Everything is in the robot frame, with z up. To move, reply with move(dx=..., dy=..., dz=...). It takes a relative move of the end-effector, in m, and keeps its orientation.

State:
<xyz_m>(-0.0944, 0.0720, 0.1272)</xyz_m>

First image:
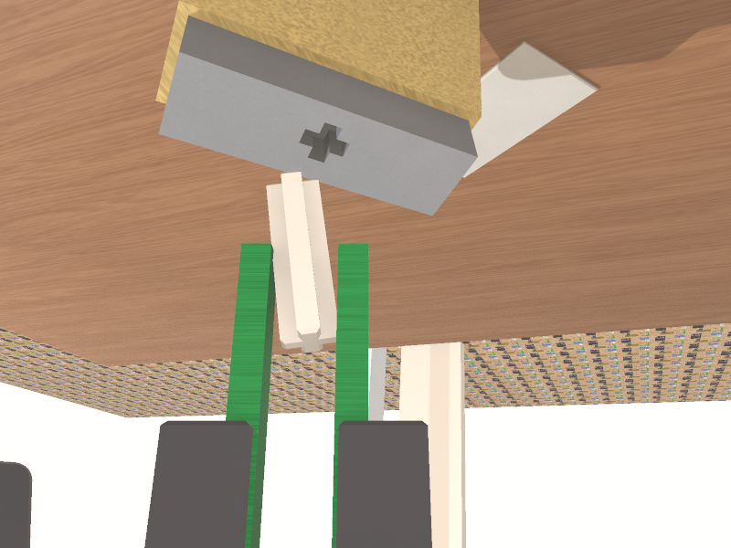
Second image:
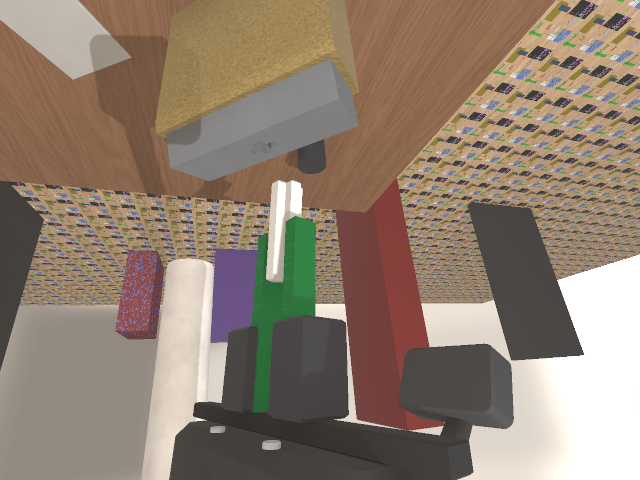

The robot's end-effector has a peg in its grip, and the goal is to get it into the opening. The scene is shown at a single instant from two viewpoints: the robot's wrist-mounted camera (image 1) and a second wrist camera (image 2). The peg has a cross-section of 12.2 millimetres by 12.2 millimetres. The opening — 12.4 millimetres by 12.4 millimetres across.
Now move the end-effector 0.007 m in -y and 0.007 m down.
move(dx=0.0000, dy=-0.0070, dz=-0.0070)
